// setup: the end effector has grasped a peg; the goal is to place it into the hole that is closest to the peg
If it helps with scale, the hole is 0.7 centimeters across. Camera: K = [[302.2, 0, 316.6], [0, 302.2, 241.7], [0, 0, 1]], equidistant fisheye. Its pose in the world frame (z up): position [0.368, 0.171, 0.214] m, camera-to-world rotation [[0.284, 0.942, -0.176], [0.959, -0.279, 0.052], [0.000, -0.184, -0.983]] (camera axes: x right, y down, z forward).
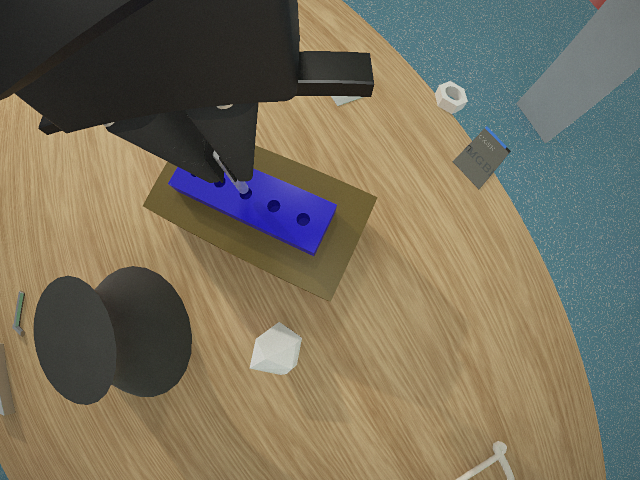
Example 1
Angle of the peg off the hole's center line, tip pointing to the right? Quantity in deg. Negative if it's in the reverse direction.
0
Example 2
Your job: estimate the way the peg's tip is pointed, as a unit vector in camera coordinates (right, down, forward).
[0.00, 0.16, 0.99]
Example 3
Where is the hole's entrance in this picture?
(245, 193)
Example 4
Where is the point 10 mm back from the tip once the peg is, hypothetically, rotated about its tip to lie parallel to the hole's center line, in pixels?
(239, 182)
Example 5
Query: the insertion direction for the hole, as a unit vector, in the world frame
[0.00, 0.00, -1.00]
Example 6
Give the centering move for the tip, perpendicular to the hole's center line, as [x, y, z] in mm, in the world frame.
[0.7, -0.2, 0.0]
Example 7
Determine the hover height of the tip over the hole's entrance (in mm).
5 mm
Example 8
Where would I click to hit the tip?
(243, 189)
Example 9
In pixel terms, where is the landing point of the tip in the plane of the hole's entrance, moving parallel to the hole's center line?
(245, 192)
